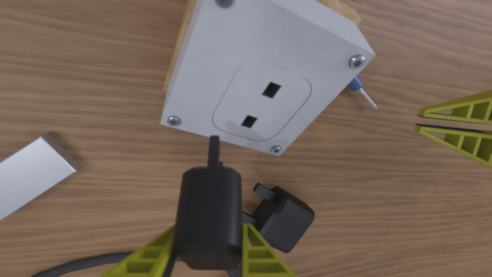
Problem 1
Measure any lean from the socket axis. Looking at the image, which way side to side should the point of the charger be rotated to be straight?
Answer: Left
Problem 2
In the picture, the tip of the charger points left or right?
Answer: right
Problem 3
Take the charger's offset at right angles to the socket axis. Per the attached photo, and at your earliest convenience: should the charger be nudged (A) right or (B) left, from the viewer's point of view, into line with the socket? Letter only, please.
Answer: A
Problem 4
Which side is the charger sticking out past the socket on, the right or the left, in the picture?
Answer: left
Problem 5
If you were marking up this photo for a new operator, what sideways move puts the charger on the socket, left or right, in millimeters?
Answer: Right, 20.9 mm
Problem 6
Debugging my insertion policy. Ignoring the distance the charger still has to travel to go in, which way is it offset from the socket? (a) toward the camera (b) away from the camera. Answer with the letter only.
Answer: b
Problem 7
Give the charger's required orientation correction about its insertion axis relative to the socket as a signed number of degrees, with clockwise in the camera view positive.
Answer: 26°
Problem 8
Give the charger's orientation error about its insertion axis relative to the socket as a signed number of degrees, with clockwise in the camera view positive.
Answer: -26°
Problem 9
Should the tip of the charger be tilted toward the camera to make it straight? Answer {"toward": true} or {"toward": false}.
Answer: {"toward": false}
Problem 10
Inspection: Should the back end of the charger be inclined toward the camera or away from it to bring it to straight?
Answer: The back end should be inclined 5° toward the camera.
